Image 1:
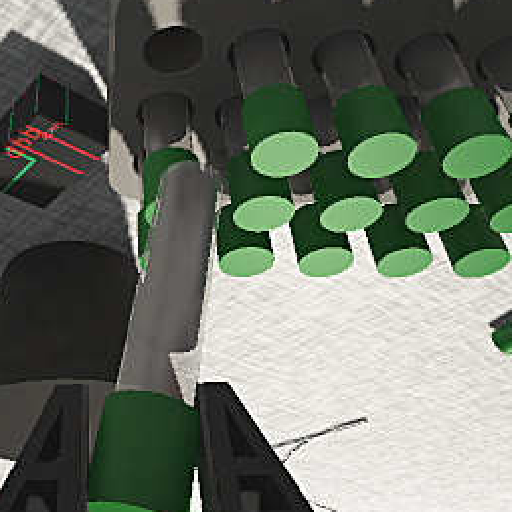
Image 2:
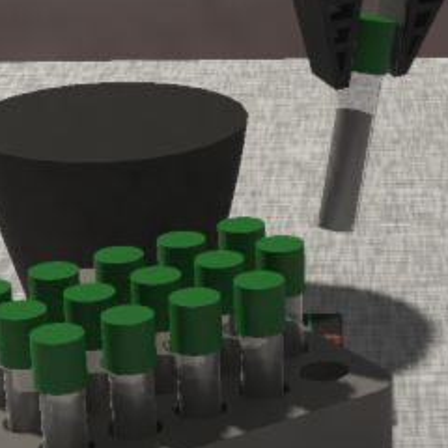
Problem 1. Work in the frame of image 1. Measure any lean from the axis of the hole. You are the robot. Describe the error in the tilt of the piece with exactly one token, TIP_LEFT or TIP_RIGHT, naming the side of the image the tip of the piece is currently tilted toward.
TIP_RIGHT
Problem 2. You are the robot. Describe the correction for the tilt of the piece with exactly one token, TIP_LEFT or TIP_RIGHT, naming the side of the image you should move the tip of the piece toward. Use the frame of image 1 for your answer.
TIP_LEFT
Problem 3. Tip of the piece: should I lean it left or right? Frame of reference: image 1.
Left.
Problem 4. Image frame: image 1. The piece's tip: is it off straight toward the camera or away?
Away, by 2.6°.
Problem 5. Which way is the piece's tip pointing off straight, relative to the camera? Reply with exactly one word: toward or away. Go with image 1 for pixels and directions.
away
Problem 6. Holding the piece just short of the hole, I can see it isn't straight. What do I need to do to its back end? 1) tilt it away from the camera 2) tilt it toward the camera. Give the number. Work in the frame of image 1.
1
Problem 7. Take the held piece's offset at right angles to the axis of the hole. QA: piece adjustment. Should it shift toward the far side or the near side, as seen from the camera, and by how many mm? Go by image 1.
Far side, 5 mm
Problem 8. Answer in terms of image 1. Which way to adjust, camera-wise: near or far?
Far.
